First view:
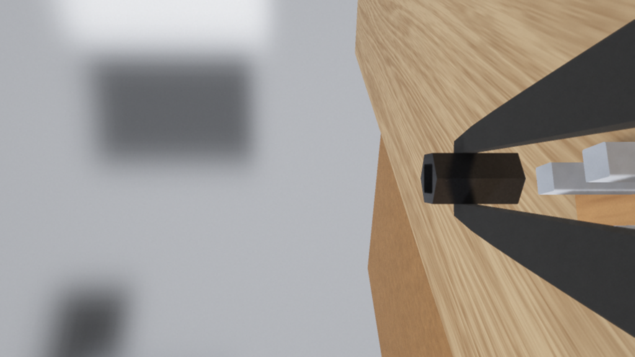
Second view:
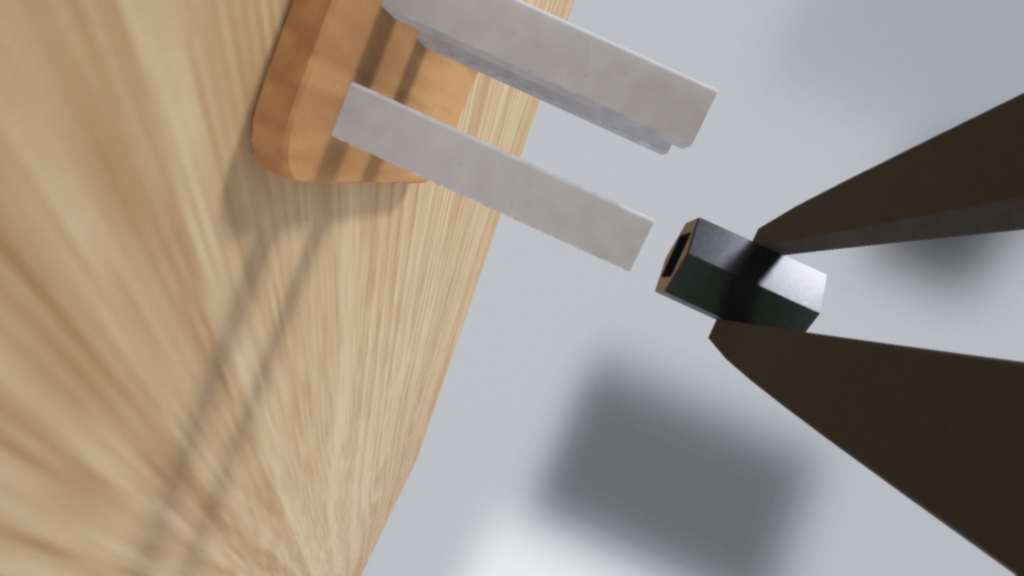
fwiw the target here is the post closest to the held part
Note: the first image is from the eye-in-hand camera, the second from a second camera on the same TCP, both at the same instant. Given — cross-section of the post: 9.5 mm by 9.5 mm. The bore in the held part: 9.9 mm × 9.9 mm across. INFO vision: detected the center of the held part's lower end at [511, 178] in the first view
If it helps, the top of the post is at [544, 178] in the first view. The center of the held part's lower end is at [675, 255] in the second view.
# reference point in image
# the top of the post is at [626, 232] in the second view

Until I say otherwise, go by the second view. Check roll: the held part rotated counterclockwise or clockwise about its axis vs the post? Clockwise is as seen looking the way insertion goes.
Clockwise
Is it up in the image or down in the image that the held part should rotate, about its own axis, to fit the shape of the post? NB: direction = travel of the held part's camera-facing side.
Down
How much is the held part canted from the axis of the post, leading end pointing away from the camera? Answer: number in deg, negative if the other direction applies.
0
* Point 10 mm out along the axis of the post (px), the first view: [514, 178]
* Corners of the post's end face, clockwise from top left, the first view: [535, 167], [551, 161], [554, 190], [538, 194]
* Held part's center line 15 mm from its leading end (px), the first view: [466, 178]
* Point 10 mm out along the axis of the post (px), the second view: [670, 252]
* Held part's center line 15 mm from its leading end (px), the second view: [741, 285]
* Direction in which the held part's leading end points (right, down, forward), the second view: [-0.91, -0.42, 0.01]
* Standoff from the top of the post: 11.2 mm
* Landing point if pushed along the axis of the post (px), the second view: [626, 232]
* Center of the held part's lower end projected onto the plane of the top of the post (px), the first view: [544, 178]
